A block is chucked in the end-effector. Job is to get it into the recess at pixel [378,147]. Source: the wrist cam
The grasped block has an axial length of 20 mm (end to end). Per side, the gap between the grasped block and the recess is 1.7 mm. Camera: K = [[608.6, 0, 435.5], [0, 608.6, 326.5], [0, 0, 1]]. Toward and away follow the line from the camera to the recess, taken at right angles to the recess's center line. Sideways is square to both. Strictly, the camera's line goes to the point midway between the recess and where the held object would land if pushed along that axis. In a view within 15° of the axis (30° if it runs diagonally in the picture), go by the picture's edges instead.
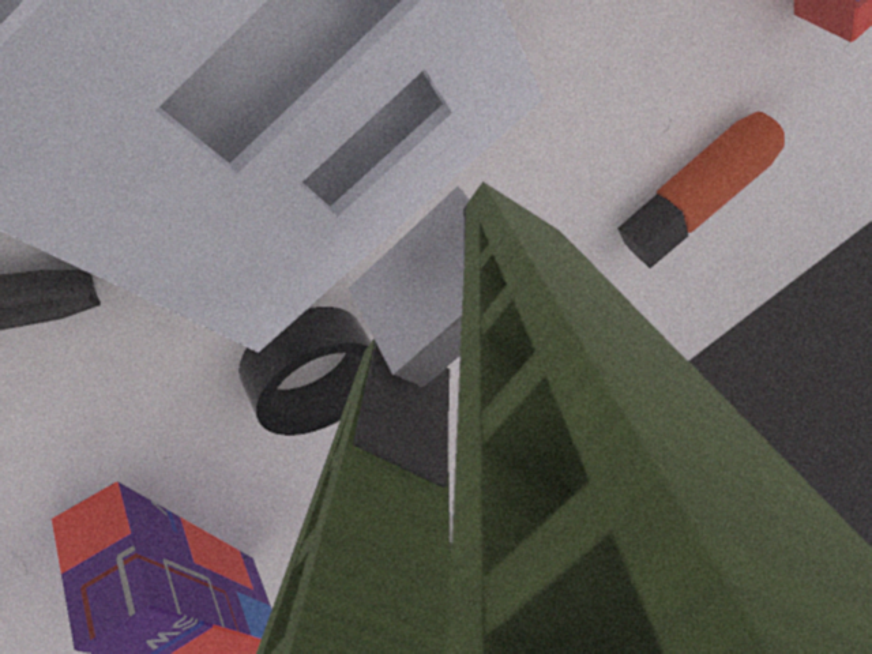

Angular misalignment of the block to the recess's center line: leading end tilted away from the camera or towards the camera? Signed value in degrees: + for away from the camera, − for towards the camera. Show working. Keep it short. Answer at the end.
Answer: If it were straight, the block would be seen about 50° from end-on
It's seen about 47° from end-on
Its rear end leans 50 - 47 = 3° towards the camera, so its leading end points away from the camera
So: 3

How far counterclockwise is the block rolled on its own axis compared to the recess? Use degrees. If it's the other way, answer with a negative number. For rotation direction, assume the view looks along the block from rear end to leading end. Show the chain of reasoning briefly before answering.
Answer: Across its leading end, its midline runs from [362, 295] to [469, 196]
Matched to the recess, that would run from [357, 292] to [472, 200]
So it's rolled about 6° counterclockwise
So: 6

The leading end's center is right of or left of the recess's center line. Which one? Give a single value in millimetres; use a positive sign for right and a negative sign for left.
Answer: -6.0

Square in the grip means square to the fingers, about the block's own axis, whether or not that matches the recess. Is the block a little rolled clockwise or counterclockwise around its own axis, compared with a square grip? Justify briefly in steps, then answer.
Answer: Across its leading end, its midline runs from [362, 295] to [469, 196]
Square in the fingers, that would run from [378, 300] to [454, 187]
So it's rolled about 18° clockwise
So: clockwise

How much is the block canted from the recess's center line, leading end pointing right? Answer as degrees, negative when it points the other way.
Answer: 3

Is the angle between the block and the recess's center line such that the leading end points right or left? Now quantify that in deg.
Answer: right, 3°

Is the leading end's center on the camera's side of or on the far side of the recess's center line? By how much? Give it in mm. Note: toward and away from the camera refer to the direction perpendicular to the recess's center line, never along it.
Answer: far side, 6.1 mm
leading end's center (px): [414, 247]
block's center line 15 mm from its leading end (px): [453, 307]
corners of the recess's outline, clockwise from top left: [299, 184], [424, 68], [452, 112], [337, 217]
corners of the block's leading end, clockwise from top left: [347, 286], [457, 184], [480, 207], [375, 303]
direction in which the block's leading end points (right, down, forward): [-0.42, -0.69, 0.58]
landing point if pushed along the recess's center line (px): [369, 189]
